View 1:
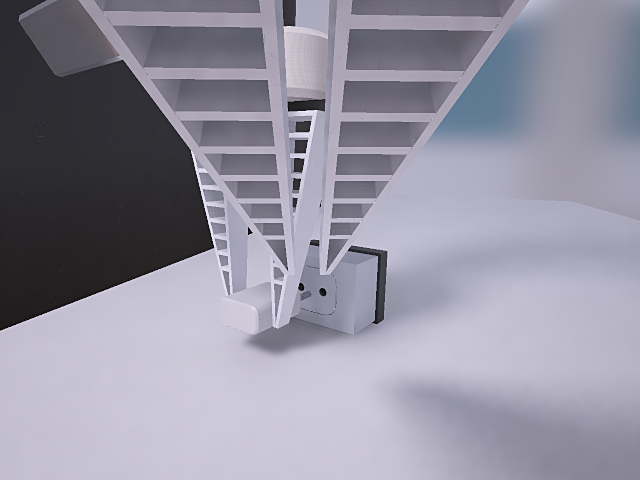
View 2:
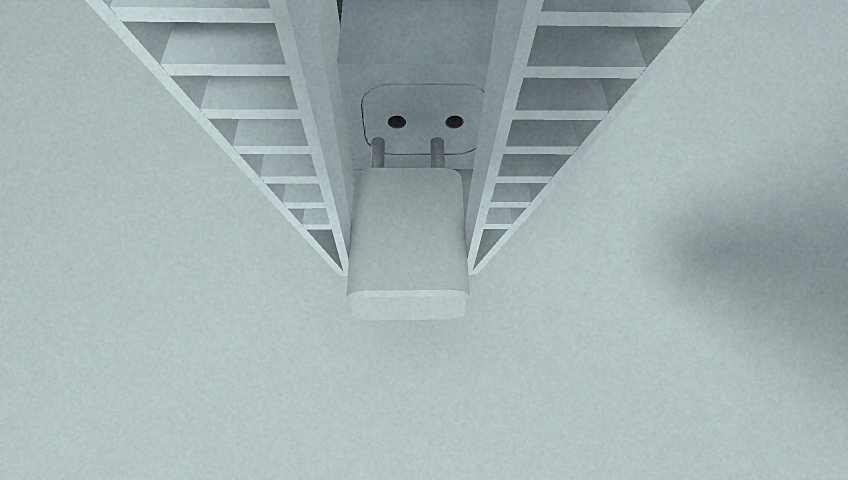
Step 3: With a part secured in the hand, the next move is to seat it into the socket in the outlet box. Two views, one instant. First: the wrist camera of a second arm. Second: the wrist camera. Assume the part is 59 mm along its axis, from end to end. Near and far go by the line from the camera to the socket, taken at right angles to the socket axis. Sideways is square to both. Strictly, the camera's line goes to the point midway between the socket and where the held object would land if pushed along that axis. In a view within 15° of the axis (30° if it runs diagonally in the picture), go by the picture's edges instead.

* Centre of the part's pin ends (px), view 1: [298, 291]
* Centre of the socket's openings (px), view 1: [311, 289]
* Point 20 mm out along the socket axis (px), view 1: [294, 296]
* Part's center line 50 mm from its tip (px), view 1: [246, 312]
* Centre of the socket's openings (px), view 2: [425, 122]
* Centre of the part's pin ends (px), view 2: [407, 140]
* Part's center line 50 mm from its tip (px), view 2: [408, 279]
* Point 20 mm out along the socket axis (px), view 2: [427, 170]
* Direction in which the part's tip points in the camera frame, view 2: [-0.02, -0.86, 0.51]
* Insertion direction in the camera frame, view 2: [-0.02, -0.86, 0.51]
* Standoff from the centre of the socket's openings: 8 mm
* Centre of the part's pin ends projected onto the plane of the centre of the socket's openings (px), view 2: [407, 122]
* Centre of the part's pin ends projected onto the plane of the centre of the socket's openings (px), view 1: [304, 288]
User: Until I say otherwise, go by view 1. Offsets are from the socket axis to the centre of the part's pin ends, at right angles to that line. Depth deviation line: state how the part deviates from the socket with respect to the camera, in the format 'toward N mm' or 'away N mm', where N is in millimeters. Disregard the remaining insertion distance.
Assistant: away 5 mm
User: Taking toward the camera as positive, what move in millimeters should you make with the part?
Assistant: 5 mm
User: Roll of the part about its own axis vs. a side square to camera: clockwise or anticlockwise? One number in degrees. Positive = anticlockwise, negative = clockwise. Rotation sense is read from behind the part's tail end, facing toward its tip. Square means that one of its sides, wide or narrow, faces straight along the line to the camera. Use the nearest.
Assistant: -29
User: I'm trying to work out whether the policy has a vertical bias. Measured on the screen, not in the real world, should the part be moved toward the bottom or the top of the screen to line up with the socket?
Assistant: Bottom
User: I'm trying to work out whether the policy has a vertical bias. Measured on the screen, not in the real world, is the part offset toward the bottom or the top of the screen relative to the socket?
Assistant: Top
